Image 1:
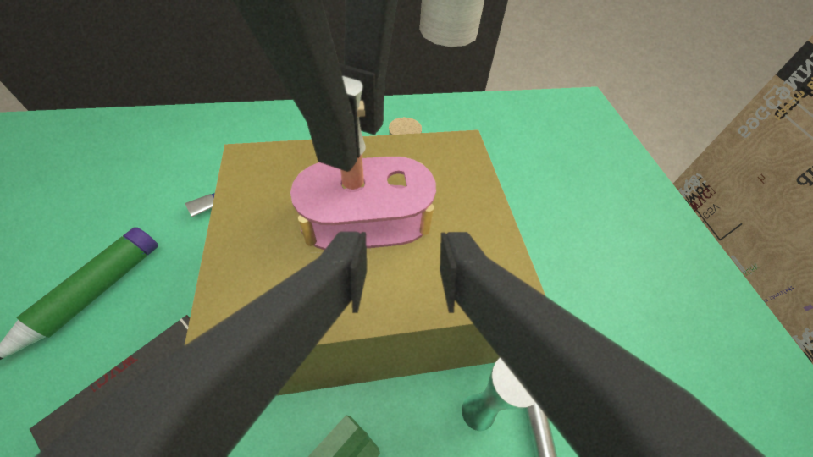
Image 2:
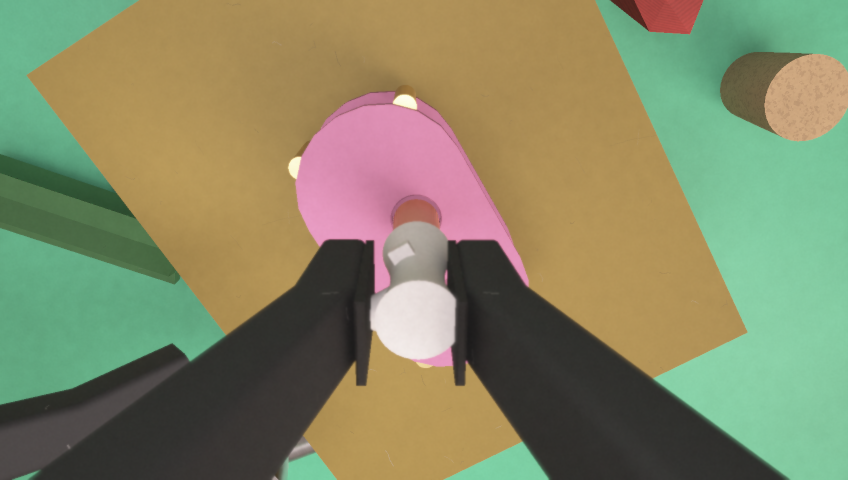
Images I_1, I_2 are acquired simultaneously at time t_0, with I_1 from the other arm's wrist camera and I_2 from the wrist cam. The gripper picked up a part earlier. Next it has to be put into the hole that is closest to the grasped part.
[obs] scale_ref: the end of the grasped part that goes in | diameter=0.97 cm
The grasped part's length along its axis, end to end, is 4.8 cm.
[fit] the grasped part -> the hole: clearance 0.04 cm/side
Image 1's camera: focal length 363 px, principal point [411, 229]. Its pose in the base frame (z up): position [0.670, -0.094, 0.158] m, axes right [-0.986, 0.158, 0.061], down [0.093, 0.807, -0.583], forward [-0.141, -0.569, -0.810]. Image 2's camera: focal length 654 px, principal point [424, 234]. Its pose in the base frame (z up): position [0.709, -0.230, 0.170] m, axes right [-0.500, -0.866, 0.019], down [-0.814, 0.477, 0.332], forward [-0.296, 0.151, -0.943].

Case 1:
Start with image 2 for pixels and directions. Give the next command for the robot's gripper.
It's lined up and straight, so guide it straight in.
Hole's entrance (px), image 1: [353, 182]
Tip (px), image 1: [353, 181]
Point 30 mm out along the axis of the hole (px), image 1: [347, 129]
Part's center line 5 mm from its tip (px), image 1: [352, 173]
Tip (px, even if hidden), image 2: [416, 220]
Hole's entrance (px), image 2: [416, 219]
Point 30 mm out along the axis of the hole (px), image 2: [417, 272]
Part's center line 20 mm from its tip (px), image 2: [416, 253]
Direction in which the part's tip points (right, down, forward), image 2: [-0.02, -0.33, 0.94]
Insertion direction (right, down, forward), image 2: [-0.02, -0.33, 0.94]
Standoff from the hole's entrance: 0.7 mm
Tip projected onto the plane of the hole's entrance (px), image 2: [416, 219]
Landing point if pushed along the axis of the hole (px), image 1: [353, 182]
